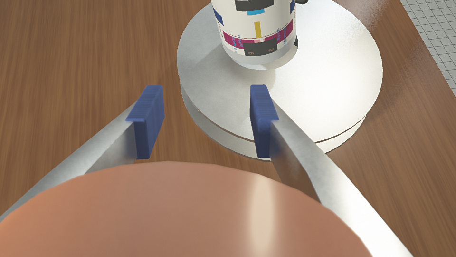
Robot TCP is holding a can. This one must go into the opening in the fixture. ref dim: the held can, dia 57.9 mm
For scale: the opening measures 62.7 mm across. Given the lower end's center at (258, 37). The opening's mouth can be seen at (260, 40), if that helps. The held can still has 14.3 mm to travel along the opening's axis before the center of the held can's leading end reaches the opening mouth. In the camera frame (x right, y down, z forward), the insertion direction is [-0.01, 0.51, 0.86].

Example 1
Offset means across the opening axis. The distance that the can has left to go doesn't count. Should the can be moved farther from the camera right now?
Yes
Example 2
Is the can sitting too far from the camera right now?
No
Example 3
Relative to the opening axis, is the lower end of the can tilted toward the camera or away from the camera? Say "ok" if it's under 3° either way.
ok
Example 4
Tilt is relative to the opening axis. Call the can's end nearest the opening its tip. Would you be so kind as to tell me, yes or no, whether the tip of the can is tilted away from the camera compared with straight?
Yes
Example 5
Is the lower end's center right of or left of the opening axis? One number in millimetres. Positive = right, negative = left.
-2
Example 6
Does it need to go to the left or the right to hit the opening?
right
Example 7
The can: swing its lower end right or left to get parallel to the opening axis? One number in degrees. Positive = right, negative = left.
-10
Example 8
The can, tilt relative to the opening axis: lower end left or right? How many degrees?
right, 10°
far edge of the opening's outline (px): (263, 14)
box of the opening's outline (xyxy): [222, 14, 298, 70]
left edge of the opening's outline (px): (223, 36)
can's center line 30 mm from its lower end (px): (254, 7)
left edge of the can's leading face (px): (225, 37)
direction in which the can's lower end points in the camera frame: [0.17, 0.49, 0.86]
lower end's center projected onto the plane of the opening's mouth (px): (257, 49)
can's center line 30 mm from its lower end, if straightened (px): (262, 6)
